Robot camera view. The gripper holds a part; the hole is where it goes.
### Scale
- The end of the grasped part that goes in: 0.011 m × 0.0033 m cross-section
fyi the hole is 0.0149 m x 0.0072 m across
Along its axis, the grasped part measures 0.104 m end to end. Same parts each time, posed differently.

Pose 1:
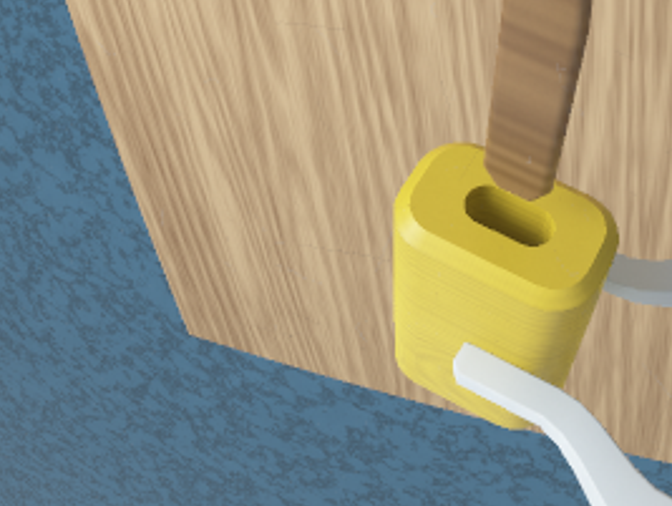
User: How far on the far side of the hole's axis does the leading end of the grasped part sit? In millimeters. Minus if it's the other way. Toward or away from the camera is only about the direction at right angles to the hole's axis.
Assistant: 0.4

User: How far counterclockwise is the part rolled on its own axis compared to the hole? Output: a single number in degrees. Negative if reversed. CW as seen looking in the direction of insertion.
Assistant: 0

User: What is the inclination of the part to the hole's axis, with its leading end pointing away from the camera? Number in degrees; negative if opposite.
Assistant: 0
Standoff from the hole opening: 7.4 mm

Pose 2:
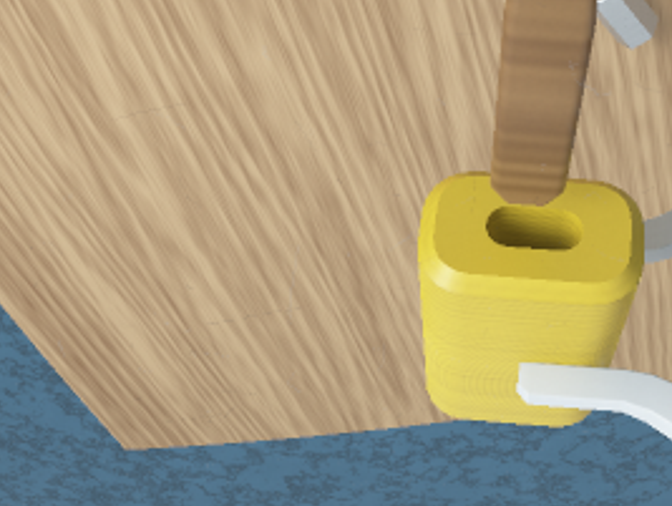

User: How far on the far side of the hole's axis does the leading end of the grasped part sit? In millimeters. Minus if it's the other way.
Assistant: 0.9

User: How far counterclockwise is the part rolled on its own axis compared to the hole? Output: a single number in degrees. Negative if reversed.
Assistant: 1

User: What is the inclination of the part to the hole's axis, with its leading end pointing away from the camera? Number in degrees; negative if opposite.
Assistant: -2
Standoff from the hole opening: 6.6 mm

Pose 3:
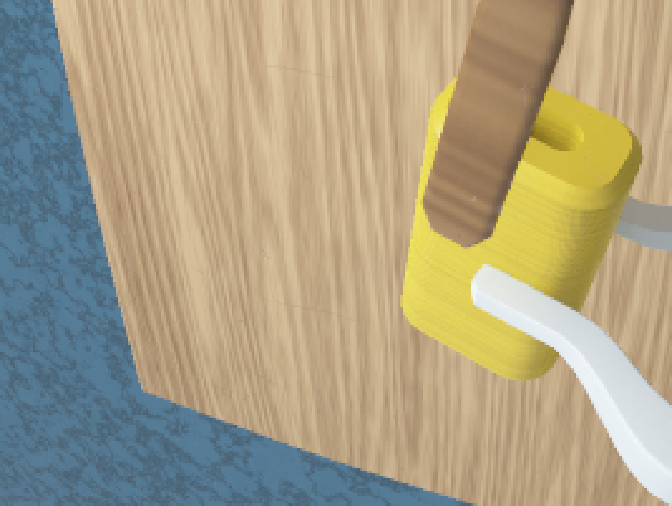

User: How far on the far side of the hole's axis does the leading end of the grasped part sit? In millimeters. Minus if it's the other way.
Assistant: -28.3

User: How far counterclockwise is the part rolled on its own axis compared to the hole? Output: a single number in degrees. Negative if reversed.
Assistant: 2

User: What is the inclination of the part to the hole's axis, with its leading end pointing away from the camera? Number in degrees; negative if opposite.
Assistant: -3
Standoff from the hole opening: 3.1 mm

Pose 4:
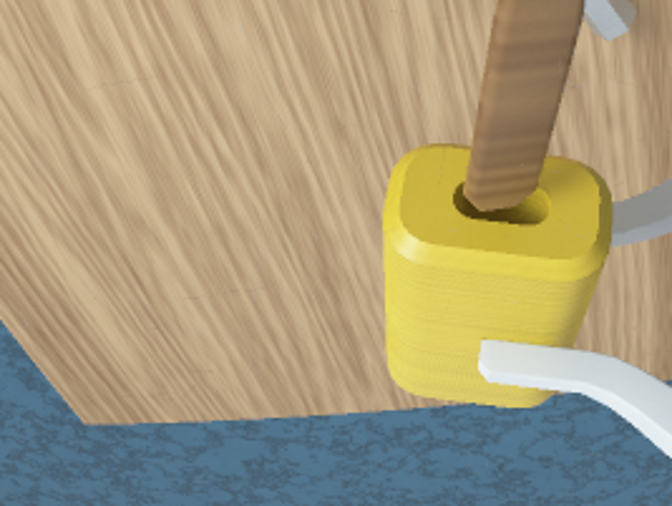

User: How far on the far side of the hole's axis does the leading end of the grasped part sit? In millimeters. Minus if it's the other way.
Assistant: -2.5

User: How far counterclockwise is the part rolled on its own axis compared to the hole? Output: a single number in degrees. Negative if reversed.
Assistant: 20

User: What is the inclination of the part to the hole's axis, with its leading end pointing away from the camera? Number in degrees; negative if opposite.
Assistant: -3
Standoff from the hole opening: 3.5 mm

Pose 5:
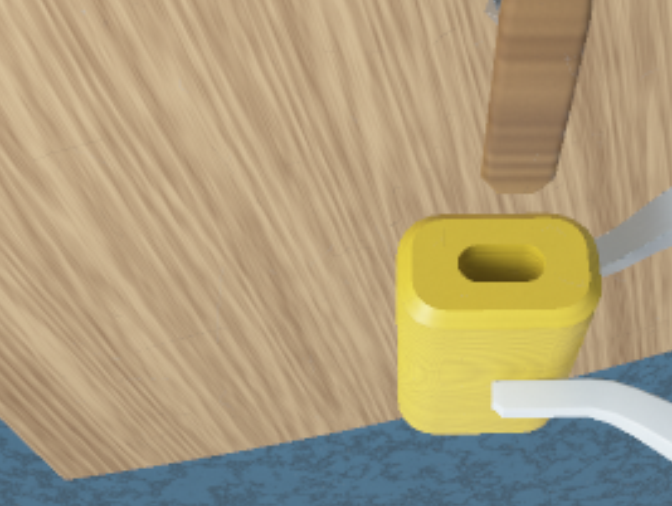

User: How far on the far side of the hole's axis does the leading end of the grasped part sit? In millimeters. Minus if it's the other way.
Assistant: 0.0

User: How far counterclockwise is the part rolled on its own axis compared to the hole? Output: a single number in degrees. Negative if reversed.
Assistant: 0

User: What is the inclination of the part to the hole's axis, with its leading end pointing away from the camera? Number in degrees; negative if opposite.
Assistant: 0
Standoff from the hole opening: 24.2 mm

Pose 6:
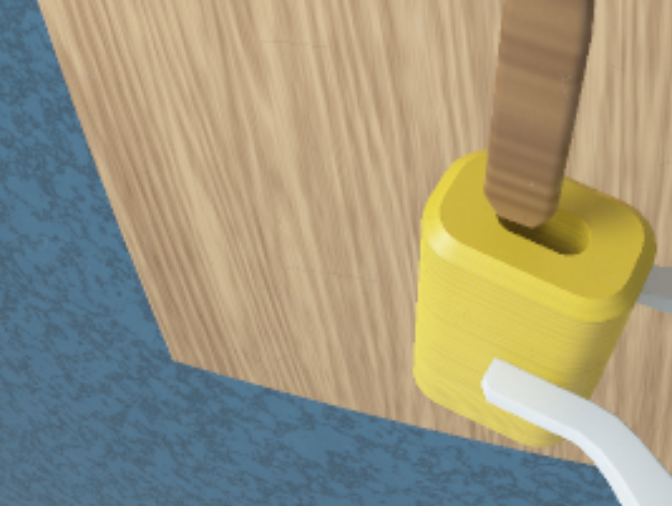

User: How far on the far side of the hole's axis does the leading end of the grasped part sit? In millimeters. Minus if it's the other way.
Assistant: -1.4

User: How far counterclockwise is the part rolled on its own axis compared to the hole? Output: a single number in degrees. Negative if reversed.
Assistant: 3

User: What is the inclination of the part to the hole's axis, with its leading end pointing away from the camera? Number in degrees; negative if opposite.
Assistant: -3
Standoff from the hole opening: 2.5 mm

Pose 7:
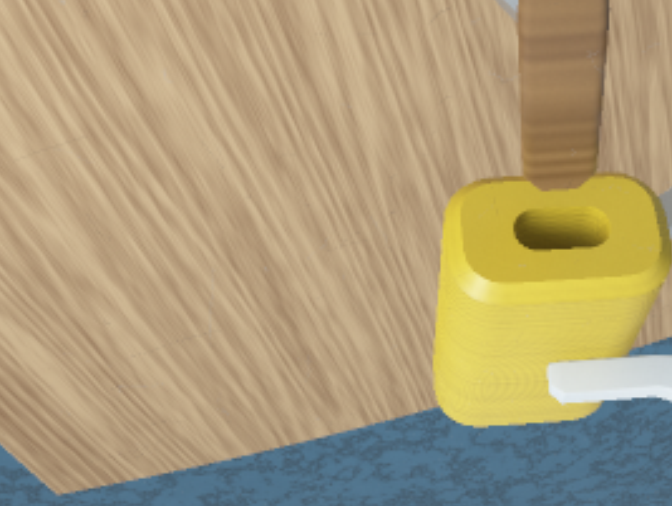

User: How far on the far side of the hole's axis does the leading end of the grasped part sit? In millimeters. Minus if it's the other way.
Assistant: 4.4

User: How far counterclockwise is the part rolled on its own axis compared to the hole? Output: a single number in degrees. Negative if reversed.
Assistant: -3

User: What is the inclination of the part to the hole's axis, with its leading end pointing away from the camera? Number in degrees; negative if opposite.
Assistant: 2
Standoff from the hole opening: 4.7 mm
